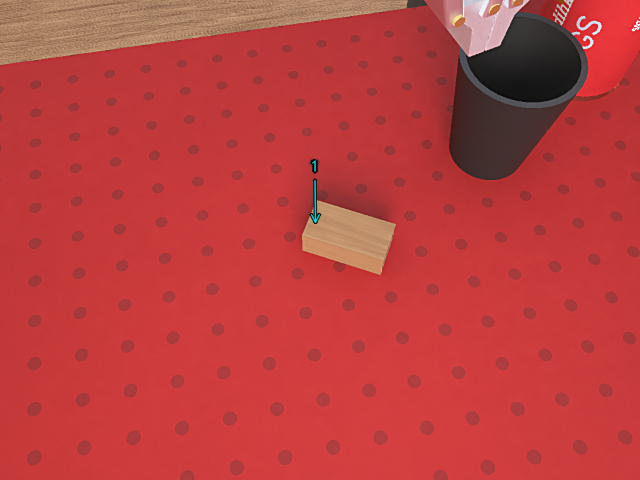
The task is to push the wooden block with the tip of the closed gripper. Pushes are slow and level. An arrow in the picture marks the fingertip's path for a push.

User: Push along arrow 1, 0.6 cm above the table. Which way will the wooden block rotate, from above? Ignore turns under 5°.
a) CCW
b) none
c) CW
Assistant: a
